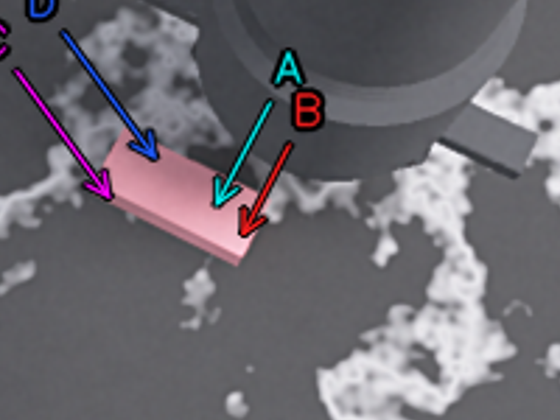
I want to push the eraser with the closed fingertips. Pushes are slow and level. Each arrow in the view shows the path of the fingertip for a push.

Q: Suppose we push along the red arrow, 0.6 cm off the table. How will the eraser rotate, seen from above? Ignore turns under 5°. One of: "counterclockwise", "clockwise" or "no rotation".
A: clockwise
